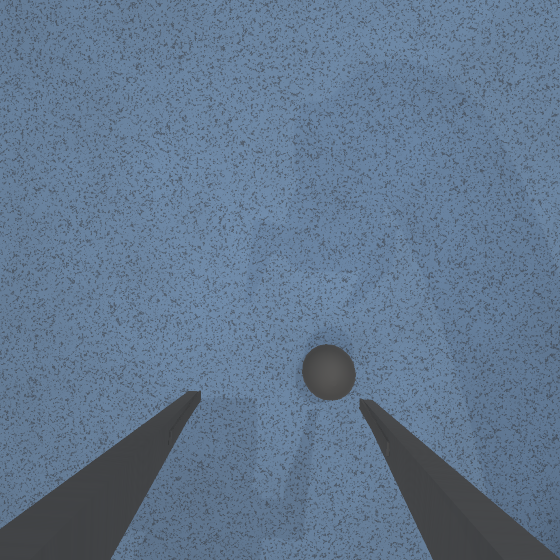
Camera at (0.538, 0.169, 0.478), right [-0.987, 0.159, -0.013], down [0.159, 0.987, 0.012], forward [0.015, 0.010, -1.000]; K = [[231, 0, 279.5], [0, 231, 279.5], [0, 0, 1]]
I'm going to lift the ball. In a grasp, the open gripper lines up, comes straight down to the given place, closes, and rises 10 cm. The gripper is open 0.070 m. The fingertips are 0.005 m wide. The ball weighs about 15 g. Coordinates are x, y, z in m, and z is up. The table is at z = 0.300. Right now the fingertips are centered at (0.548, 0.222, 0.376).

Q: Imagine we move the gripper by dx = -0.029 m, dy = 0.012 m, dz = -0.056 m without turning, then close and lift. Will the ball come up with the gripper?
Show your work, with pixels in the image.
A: Open fingertips: (275, 364) and (377, 369)
Their height above the table: 0.020 m
Way in: clear.
The fingers overlap it by 0.016 m from their tips.
Width at the pads: 0.035 m
Once gripped, the pads press on it about 10° from head-on.
Weight: about 15 g
Center of mass: (328, 371), 0.004 m horizontally from the middle of where it's gripped
The pads can hold that.
Answer: Yes

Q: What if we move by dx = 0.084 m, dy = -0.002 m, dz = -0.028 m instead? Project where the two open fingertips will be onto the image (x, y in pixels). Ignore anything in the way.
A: (73, 389) and (195, 395)

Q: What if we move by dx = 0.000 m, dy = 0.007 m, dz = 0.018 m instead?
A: (186, 438) and (378, 448)

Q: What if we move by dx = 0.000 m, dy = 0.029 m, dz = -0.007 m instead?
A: (216, 447) and (363, 455)

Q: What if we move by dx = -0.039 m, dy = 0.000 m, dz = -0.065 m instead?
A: (285, 341) and (382, 345)
